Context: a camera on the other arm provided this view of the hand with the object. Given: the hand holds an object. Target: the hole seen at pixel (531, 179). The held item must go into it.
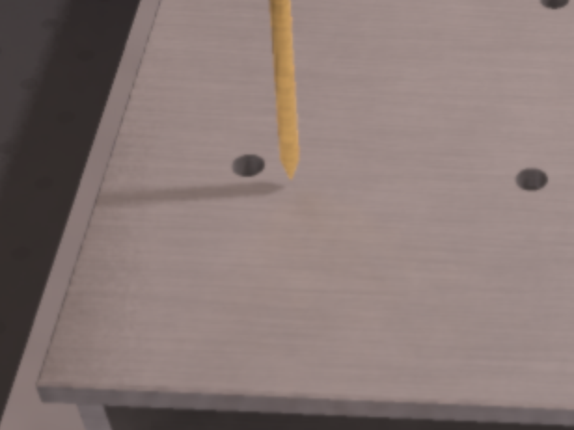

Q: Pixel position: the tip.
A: (290, 179)

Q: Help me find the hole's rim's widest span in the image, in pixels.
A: 33

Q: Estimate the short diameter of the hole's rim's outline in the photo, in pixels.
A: 23

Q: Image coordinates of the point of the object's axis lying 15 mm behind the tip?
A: (284, 84)

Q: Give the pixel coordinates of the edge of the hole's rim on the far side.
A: (529, 168)

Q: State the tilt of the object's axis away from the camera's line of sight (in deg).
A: 46

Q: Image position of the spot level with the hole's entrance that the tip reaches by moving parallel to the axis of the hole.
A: (292, 186)

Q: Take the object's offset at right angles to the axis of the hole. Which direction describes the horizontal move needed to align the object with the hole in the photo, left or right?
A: Right

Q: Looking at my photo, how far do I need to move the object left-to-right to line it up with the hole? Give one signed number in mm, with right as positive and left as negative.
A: +28.6 mm

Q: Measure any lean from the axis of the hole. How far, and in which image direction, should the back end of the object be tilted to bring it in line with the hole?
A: 5° to the left
